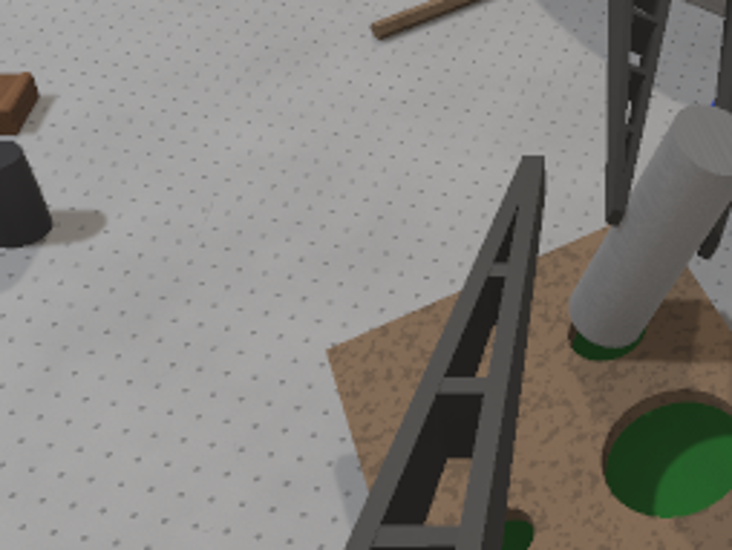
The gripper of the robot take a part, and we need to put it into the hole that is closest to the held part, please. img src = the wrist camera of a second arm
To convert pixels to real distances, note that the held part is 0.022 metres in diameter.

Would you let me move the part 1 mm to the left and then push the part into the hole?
No. Tilt the part's tail end 29° to the left and 15° away from the viewer, pivoting on its tip. Then make that move, and push it straight in.
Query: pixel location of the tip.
(606, 313)
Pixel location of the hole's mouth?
(607, 329)
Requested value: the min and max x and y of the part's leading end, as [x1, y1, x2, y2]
[568, 280, 643, 347]
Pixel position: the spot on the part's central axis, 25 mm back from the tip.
(638, 261)
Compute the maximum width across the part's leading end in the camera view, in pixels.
79
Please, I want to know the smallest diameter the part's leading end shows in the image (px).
62
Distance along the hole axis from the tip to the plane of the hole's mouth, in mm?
7 mm
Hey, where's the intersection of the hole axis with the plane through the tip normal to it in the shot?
(602, 313)
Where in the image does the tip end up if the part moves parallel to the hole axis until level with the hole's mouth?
(611, 329)
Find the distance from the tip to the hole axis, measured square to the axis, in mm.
1
